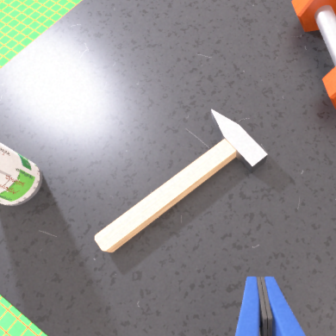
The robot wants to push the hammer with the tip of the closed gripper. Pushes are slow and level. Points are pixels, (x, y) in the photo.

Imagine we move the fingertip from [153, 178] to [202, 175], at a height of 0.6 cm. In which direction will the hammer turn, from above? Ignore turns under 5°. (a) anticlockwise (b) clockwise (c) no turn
a

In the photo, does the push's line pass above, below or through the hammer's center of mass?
Below it

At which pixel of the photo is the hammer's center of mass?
[231, 148]
